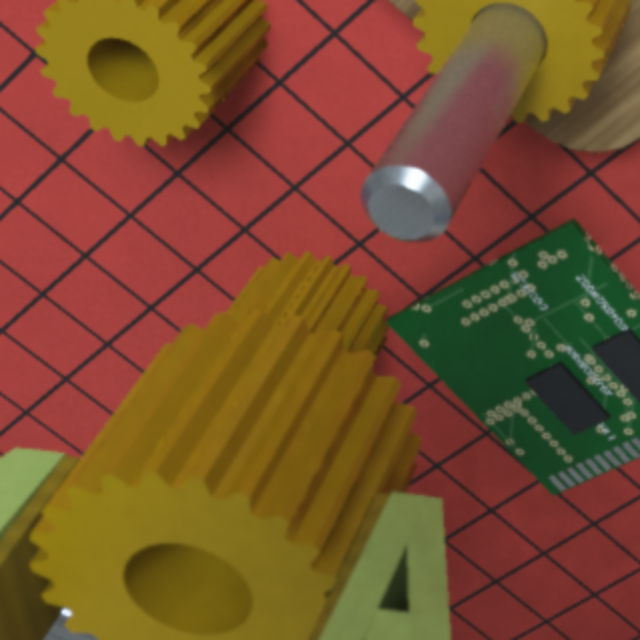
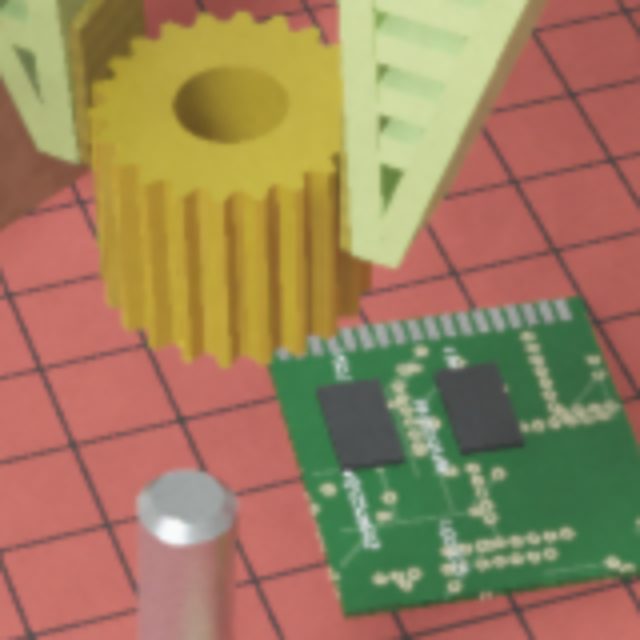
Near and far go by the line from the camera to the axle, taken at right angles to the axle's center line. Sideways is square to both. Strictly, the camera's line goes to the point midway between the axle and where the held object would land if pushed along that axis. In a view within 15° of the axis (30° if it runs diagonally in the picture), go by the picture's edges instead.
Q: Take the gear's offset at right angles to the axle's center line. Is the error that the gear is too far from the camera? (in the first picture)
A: Yes
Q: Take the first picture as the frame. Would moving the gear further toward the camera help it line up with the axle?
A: Yes
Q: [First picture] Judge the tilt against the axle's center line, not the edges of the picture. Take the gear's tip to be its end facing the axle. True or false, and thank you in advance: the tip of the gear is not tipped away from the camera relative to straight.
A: False
